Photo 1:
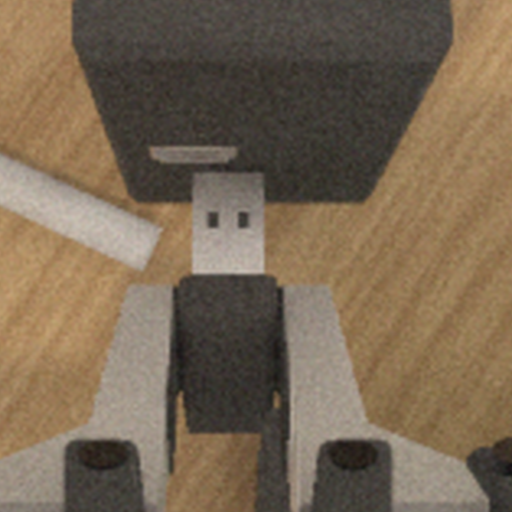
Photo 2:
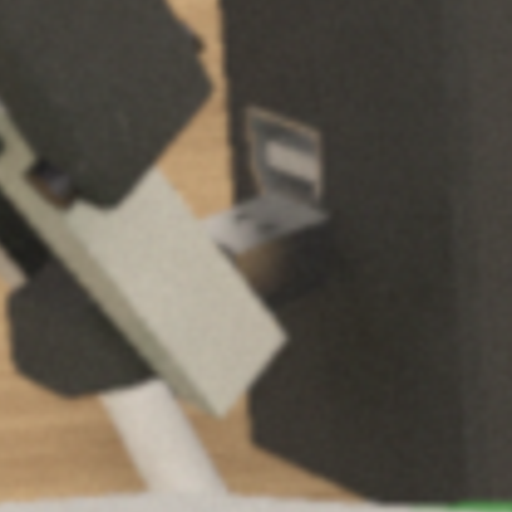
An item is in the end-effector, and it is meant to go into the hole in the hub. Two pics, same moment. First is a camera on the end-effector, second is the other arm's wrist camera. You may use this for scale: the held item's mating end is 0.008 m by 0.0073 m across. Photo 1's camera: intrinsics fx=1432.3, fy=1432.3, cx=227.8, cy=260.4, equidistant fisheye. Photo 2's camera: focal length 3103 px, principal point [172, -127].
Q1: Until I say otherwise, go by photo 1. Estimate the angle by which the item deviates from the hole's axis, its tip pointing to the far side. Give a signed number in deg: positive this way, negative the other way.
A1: 0
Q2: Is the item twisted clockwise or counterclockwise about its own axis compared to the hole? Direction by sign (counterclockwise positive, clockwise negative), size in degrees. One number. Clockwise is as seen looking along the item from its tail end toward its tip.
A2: 0
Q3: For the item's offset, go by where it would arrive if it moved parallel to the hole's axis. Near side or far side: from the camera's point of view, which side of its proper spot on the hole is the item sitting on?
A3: Far side
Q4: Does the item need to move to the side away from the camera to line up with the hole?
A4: No
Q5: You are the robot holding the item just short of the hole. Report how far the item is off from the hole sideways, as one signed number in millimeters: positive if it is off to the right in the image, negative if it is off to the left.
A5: +4 mm
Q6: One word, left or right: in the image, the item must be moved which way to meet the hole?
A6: left
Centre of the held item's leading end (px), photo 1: [228, 177]
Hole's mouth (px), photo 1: [193, 155]
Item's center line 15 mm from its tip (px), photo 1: [228, 305]
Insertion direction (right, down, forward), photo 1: [0.00, -0.99, 0.14]
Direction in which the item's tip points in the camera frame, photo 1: [0.00, -0.99, 0.14]
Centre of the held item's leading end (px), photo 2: [305, 240]
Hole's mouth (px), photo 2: [285, 164]
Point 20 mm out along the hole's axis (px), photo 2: [110, 229]
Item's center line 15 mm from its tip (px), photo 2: [175, 292]
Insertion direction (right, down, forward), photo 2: [0.78, -0.23, 0.58]
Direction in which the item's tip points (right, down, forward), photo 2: [0.78, -0.23, 0.58]
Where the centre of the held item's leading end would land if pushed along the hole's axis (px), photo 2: [317, 236]
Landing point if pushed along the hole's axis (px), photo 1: [228, 165]
